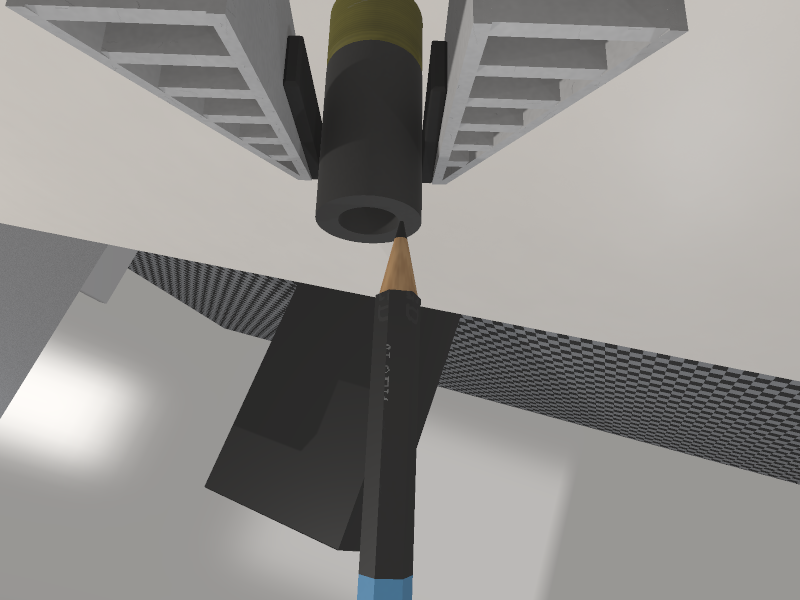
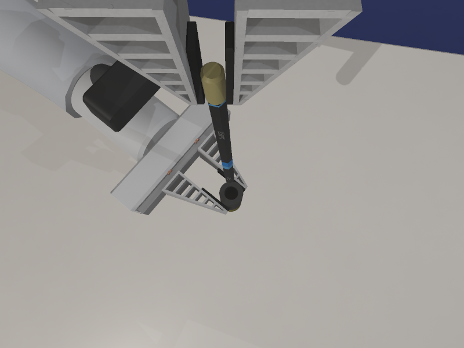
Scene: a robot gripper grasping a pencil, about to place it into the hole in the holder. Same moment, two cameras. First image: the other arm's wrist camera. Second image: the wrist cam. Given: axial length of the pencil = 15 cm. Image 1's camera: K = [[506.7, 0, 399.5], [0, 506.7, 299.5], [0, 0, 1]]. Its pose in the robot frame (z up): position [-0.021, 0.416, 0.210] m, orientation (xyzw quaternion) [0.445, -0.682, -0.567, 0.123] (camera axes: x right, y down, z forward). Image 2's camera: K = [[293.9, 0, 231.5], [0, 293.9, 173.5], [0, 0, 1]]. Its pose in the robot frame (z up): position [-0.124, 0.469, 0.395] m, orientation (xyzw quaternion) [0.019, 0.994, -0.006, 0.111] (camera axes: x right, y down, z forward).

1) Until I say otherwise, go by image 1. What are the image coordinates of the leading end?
(401, 221)

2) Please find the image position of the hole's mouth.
(368, 221)

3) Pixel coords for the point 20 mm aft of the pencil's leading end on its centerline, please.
(396, 338)

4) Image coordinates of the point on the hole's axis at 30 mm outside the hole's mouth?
(361, 391)

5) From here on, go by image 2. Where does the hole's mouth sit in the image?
(231, 193)

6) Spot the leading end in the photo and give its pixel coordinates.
(230, 182)

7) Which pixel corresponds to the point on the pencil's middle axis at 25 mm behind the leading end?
(229, 174)

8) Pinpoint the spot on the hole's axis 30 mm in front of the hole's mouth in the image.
(231, 185)

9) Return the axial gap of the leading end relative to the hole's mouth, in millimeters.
2.6

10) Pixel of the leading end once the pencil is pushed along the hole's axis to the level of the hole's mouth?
(230, 183)

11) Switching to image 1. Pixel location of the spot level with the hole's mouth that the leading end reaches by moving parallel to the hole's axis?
(401, 207)

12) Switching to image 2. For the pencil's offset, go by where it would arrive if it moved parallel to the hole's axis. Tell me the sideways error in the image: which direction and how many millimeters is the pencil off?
Left, 0.7 mm

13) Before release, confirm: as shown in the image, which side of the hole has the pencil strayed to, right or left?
Left

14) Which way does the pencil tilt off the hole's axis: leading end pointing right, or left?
right

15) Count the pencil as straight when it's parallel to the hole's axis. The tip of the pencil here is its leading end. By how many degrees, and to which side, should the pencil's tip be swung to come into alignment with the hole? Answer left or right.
2 degrees, left

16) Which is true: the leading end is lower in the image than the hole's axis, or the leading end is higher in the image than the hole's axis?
higher

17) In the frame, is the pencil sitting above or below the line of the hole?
Above
